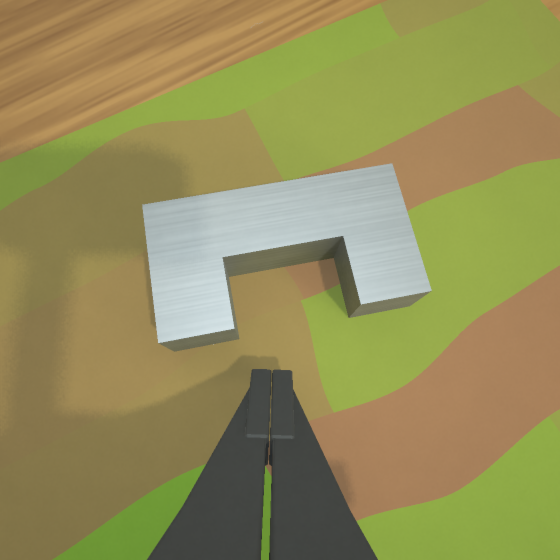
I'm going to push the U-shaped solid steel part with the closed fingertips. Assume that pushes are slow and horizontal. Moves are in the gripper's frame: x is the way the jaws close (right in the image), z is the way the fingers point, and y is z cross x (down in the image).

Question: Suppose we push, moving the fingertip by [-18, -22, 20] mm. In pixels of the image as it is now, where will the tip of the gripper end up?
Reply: [218, 285]

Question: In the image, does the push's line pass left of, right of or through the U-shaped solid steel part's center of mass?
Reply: Left of it

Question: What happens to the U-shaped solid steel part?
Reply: It slides, and turns clockwise by about 25° (seen from above).
